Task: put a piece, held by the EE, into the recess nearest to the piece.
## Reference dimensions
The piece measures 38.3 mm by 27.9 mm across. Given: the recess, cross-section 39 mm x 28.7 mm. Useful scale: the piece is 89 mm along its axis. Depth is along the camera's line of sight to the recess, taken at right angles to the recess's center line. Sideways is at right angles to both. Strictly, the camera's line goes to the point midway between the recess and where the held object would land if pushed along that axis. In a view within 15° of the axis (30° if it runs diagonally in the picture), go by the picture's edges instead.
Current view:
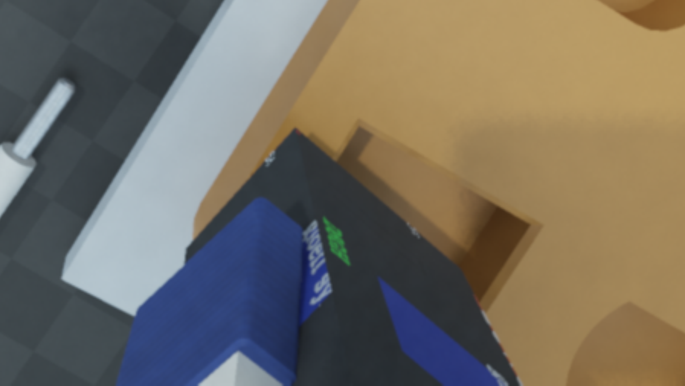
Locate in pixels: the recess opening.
[406, 243]
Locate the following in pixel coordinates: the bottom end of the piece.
[324, 257]
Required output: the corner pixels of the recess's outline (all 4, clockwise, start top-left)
[360, 128], [533, 227], [451, 353], [276, 259]
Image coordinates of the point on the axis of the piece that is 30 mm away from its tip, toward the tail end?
[343, 345]
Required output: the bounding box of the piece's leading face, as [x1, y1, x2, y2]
[189, 129, 456, 381]
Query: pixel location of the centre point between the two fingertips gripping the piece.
[356, 379]
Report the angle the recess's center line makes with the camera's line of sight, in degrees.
29°
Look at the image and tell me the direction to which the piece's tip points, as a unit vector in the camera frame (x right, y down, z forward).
[-0.04, -0.11, 0.99]
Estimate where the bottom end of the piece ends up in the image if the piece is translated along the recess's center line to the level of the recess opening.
[314, 229]
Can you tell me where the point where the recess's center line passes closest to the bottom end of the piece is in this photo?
[422, 272]
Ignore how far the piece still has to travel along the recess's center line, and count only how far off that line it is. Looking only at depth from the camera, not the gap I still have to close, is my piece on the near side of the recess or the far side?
It's on the near side.
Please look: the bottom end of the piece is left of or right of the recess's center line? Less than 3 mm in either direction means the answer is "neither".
Left
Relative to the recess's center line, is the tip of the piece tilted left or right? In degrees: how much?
Right, 2°
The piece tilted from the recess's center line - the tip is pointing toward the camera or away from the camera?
Away
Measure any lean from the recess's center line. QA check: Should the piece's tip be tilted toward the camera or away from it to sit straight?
The tip should be tilted 4° toward the camera.
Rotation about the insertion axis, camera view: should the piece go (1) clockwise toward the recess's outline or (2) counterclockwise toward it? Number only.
2
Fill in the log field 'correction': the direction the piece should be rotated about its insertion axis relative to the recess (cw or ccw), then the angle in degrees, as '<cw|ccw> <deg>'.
ccw 10
